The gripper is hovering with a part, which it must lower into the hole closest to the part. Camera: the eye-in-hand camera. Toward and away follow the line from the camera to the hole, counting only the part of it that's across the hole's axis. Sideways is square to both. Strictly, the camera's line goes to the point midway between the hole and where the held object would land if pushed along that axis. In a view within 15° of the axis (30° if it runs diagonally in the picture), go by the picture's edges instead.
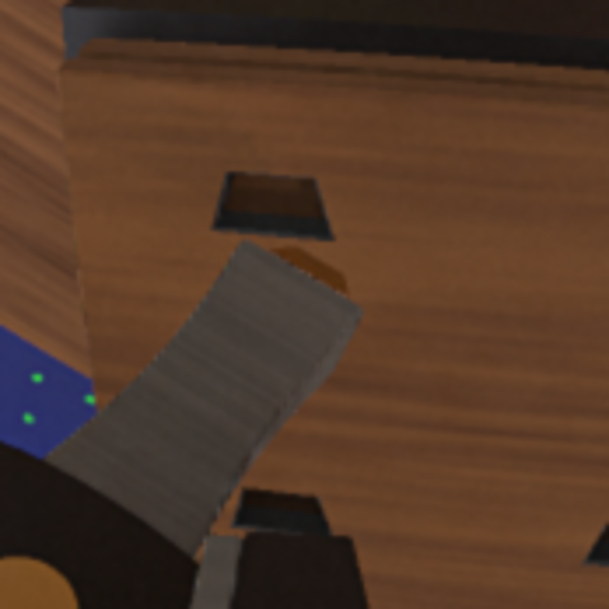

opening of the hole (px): (271, 205)
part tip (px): (314, 273)
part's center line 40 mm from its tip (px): (79, 570)
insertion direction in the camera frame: [0.15, -0.43, 0.89]
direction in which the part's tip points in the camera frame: [0.34, -0.41, 0.84]
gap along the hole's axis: 12 mm
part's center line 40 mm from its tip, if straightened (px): (195, 594)
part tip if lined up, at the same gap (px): (242, 264)
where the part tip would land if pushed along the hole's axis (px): (336, 213)
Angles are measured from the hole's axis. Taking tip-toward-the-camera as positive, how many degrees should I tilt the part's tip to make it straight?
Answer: -5 degrees
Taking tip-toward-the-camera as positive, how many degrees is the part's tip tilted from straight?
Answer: 5 degrees
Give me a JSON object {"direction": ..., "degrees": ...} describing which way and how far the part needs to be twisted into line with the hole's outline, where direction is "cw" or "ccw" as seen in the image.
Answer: {"direction": "ccw", "degrees": 23}
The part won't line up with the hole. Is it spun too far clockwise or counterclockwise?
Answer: It's spun 23° too far clockwise.
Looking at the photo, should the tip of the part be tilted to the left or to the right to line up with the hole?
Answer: To the left.
